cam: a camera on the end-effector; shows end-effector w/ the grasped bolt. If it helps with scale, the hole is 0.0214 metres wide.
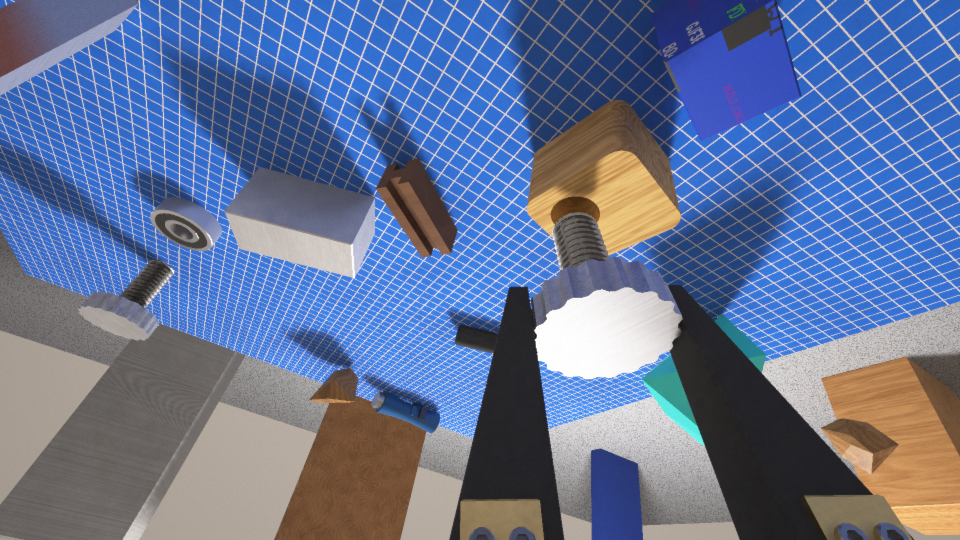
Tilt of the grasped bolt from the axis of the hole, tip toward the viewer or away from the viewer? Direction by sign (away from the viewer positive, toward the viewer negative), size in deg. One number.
6
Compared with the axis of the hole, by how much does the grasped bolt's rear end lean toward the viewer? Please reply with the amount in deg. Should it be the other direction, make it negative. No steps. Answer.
6
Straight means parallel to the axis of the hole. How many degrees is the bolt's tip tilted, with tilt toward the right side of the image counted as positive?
-11°
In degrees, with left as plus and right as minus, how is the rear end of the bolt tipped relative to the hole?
-11°
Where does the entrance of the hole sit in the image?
(575, 215)
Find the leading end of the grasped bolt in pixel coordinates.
(574, 230)
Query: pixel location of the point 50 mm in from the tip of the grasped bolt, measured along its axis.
(600, 320)
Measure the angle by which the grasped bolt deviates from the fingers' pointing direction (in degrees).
0 deg
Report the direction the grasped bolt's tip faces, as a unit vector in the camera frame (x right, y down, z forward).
[-0.01, -0.69, 0.73]
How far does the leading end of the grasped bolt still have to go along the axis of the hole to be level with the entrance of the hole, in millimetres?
9.6 mm
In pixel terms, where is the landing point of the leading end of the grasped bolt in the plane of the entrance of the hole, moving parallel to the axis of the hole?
(575, 214)
